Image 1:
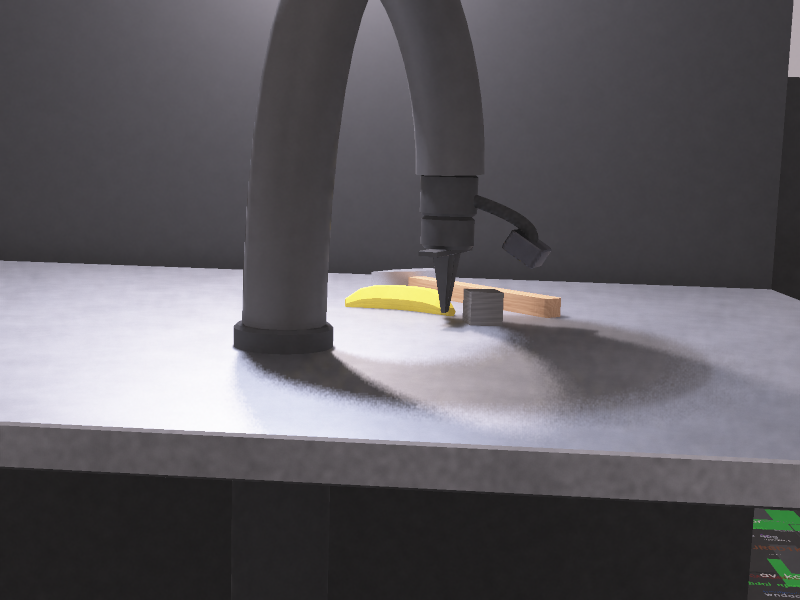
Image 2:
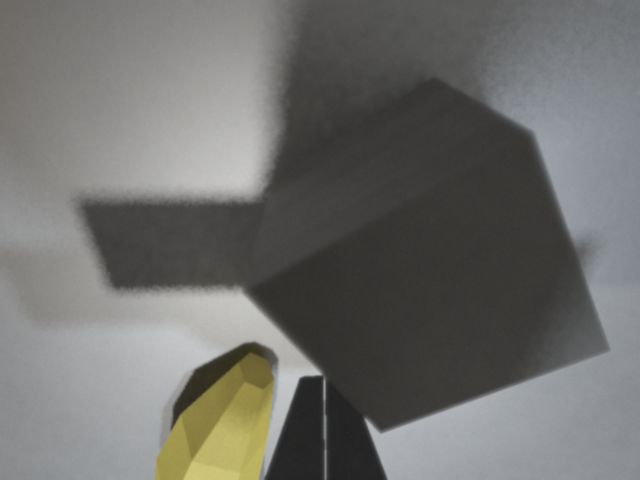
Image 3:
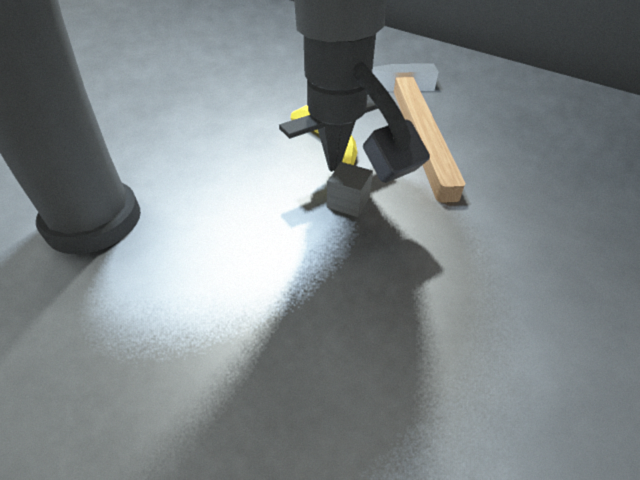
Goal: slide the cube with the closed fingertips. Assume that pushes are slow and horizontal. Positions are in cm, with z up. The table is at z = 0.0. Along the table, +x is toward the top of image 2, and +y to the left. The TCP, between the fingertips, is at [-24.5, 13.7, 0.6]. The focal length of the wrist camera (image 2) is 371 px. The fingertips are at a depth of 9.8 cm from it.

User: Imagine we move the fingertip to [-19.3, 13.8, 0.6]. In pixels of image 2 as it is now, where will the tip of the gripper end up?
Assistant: [321, 201]

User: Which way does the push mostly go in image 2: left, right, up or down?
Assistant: up

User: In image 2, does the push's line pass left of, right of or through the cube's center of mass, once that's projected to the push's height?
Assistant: Left of it

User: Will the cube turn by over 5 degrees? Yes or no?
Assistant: Yes

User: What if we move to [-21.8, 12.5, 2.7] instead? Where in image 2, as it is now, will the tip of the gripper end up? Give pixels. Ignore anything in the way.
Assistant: [397, 378]
